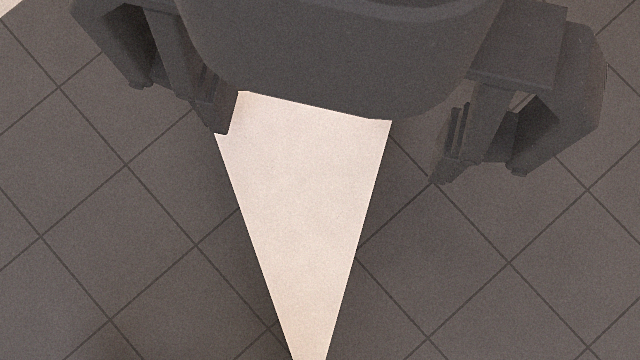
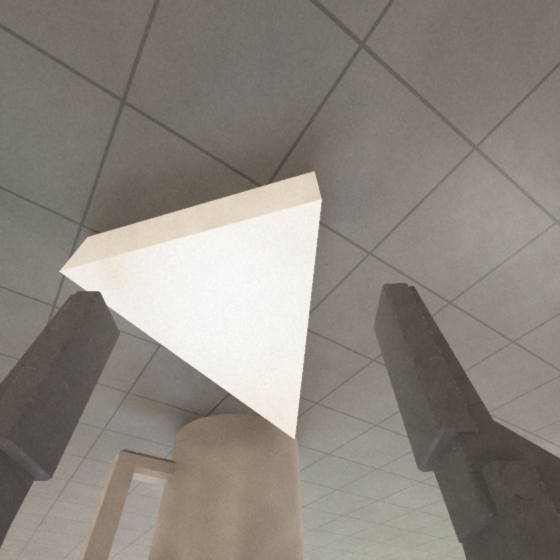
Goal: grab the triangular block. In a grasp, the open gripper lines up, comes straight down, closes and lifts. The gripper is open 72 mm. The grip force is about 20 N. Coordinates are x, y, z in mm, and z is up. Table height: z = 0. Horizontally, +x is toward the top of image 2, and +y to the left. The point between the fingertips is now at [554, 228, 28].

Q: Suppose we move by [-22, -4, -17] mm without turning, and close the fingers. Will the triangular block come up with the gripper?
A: No.

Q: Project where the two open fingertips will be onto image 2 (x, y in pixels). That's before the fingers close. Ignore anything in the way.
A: [161, 322] and [365, 317]

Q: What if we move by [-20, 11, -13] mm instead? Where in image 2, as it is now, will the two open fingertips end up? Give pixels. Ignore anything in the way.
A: [112, 329] and [325, 323]

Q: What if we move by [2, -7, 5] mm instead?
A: [130, 320] and [411, 313]

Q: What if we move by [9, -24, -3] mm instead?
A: [196, 277] and [471, 270]

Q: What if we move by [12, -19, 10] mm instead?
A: [165, 306] and [483, 298]
